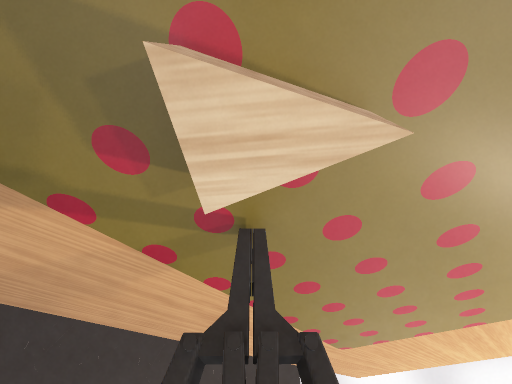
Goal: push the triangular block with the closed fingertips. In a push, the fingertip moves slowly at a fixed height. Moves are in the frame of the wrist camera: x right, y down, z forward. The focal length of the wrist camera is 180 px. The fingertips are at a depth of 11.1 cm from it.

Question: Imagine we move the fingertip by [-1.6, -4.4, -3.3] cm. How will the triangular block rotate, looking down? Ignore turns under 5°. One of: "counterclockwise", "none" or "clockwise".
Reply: clockwise
